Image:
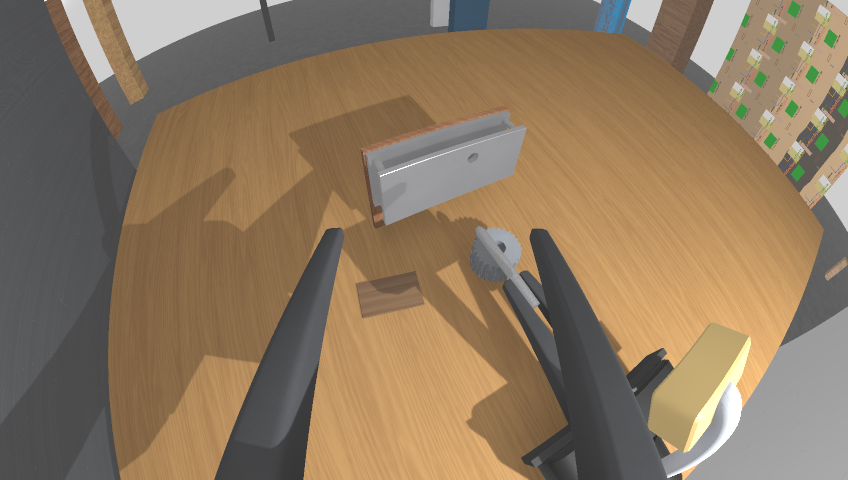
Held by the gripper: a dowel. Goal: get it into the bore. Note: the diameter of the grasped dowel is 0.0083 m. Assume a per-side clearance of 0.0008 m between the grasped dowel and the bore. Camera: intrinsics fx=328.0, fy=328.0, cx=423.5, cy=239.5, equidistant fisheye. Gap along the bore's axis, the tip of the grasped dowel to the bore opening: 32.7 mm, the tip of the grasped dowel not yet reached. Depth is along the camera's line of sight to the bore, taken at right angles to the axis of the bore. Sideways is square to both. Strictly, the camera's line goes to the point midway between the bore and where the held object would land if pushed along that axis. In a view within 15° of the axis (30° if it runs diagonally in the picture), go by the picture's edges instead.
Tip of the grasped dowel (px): [477, 227]
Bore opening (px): [472, 157]
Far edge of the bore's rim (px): [475, 160]
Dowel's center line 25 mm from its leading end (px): [495, 251]
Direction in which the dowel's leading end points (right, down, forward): [-0.47, -0.74, 0.48]
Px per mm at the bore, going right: 1.3
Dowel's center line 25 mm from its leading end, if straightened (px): [495, 251]
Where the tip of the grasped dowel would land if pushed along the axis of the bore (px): [456, 199]
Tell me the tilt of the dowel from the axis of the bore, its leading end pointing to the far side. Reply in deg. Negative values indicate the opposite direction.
0
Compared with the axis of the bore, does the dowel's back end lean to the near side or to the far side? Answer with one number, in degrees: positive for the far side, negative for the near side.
0
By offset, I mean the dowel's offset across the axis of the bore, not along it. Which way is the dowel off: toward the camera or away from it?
Away from the camera, 32 mm.
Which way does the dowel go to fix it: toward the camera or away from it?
Toward the camera, 32 mm.
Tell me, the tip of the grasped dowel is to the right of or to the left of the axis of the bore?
Left
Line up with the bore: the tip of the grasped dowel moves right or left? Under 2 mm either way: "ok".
Right
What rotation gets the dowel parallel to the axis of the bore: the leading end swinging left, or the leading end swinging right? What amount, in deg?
0°
